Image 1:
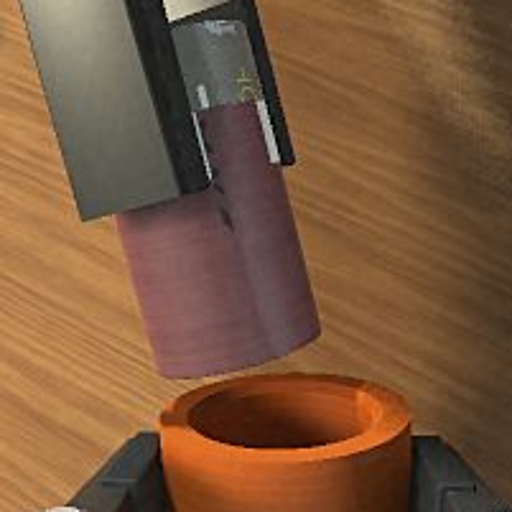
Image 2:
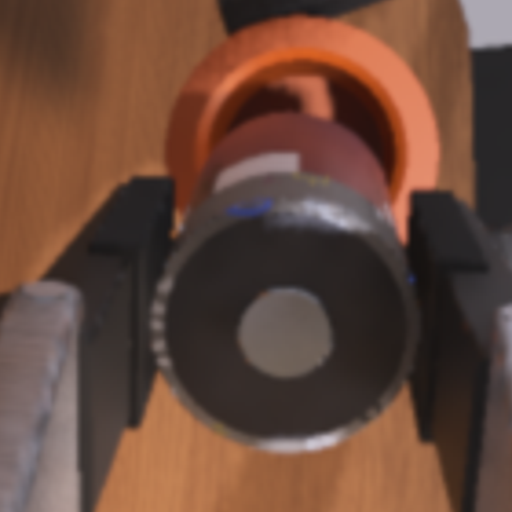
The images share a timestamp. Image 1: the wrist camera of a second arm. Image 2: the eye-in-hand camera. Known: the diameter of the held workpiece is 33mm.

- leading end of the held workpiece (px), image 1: (239, 351)
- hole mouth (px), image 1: (284, 411)
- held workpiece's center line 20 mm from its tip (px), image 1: (213, 252)
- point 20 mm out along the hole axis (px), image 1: (281, 310)
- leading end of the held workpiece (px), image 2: (291, 208)
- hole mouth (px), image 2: (301, 153)
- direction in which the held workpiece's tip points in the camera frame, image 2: [0.02, -0.14, 0.99]
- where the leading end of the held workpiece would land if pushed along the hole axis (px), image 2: (292, 206)
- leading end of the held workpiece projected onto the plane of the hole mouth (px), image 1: (242, 404)
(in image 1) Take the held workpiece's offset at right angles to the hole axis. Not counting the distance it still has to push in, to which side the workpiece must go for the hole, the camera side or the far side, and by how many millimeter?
To the camera side, 5 mm.
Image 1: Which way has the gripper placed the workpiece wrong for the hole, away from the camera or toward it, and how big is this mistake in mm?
Away from the camera, 5 mm.
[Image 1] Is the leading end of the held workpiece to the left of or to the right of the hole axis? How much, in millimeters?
8 mm left
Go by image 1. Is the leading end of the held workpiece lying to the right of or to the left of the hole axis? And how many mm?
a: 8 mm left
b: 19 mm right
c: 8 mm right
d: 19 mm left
a
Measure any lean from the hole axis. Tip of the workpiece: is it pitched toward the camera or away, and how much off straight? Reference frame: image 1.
Toward, 4°
